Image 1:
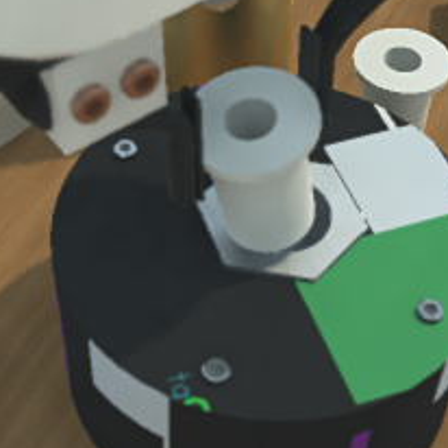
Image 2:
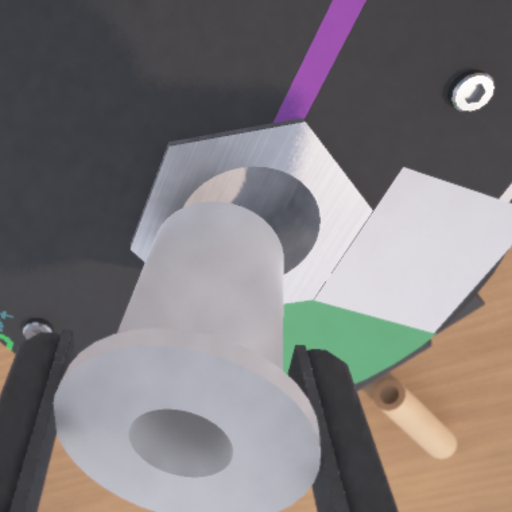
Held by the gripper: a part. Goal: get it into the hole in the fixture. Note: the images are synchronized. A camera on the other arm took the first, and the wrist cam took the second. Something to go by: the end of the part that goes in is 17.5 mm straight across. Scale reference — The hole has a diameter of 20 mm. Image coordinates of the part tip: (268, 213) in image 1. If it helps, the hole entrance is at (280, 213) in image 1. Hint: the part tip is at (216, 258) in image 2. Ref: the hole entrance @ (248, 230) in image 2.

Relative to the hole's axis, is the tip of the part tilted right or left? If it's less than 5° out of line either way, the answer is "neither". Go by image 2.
right
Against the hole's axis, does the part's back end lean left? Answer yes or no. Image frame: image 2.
yes
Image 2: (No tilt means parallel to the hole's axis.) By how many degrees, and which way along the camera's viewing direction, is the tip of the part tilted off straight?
4° away from the camera
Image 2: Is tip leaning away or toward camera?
away
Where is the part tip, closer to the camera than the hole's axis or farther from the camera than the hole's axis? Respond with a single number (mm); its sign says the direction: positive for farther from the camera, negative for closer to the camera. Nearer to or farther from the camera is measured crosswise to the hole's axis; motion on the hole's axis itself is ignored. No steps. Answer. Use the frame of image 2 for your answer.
0
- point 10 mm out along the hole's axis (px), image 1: (284, 178)
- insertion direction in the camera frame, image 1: [0.03, 0.67, 0.74]
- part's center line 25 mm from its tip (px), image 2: (186, 411)
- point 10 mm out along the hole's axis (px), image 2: (259, 275)
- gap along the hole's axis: 5 mm
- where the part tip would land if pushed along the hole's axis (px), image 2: (214, 238)
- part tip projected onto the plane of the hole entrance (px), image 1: (267, 228)
